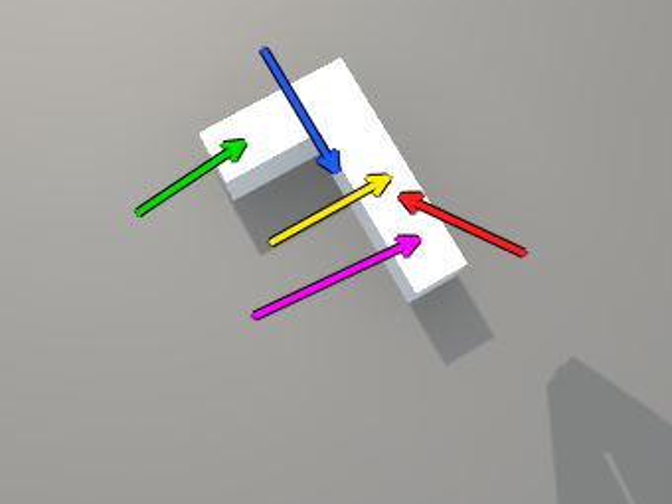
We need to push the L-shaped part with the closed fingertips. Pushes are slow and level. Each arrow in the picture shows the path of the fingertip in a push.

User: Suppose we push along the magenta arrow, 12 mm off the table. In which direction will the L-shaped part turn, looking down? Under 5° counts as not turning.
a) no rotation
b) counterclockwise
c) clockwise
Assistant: b
